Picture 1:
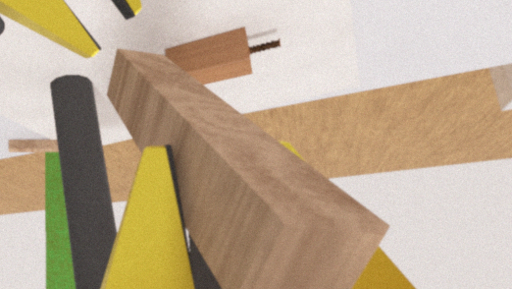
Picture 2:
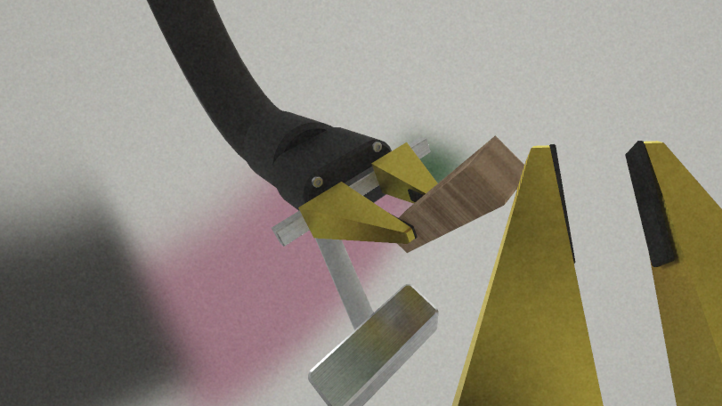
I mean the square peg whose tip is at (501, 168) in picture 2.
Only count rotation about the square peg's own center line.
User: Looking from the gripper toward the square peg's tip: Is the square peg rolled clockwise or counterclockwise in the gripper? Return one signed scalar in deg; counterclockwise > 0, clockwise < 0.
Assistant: -11
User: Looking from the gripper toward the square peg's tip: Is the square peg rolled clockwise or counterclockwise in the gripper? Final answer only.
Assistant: clockwise
